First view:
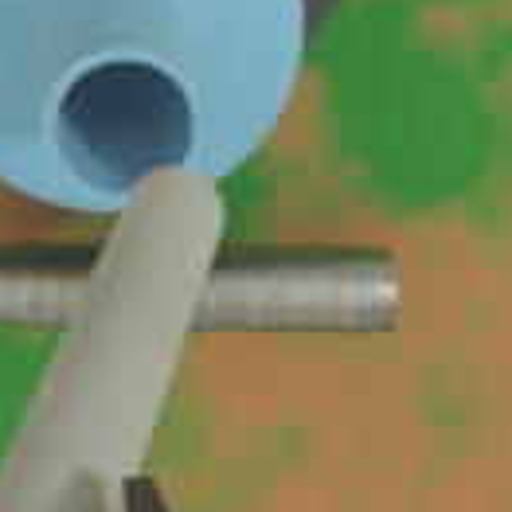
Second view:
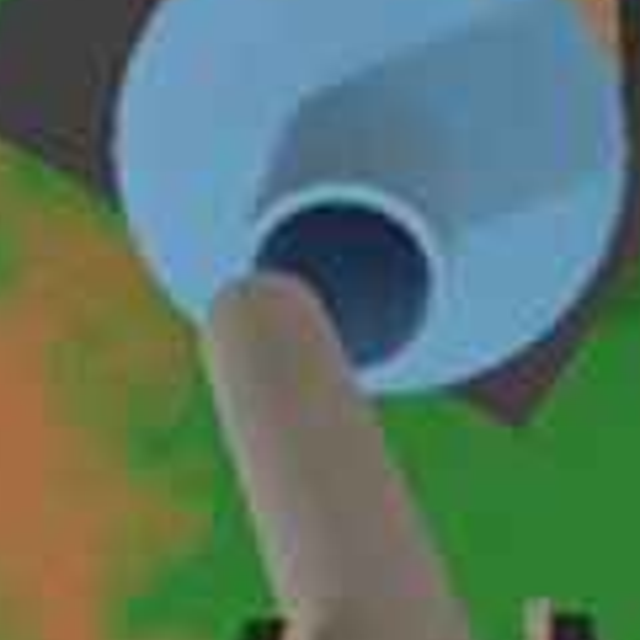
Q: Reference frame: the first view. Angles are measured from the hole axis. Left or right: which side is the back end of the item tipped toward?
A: Left
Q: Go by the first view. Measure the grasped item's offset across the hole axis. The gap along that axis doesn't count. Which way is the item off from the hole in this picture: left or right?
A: right
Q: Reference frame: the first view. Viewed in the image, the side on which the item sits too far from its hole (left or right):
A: Right
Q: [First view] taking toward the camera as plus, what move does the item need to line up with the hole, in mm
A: +3.4 mm
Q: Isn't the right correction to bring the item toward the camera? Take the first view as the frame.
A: Yes
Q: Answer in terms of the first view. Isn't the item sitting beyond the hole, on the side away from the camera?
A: Yes
